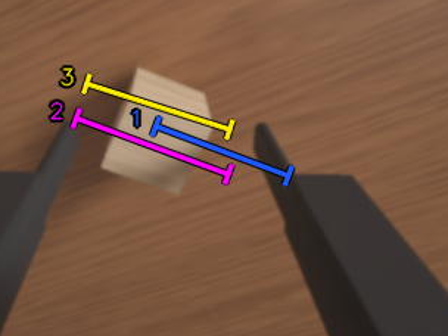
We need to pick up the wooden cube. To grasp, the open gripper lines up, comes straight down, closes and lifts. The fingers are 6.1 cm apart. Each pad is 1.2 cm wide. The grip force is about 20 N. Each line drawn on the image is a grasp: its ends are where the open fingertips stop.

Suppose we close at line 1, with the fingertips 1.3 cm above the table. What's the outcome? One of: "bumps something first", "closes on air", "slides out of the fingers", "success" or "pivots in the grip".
bumps something first
